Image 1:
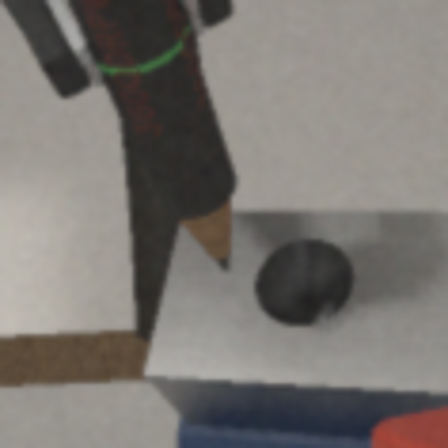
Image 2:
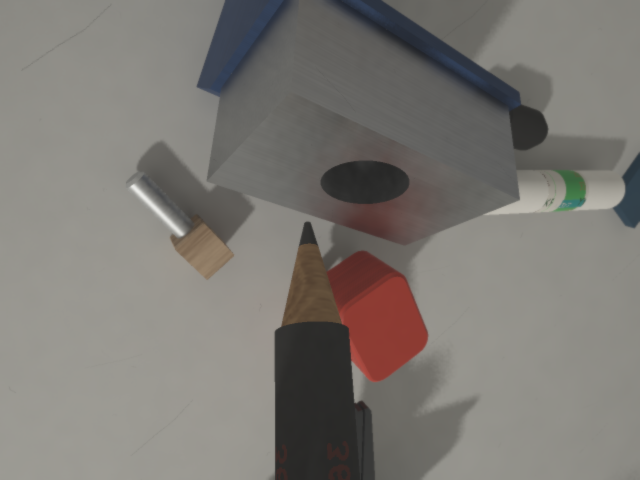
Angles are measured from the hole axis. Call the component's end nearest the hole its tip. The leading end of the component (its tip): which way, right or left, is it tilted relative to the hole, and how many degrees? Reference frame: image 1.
Left, 5°
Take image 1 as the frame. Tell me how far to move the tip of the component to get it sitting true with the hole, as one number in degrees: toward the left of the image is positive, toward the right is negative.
-5°
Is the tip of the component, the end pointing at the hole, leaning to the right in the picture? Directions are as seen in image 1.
No
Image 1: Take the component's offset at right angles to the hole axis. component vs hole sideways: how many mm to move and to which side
15.5 mm, right
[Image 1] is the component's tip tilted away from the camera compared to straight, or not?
no
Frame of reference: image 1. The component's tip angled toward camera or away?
toward
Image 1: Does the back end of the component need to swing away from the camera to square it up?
No
